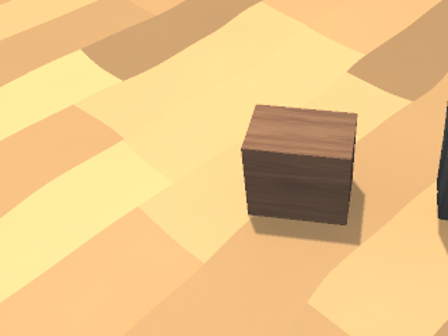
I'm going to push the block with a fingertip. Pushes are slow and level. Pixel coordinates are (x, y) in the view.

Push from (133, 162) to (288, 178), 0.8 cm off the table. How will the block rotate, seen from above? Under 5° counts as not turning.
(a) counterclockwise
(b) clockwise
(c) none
c
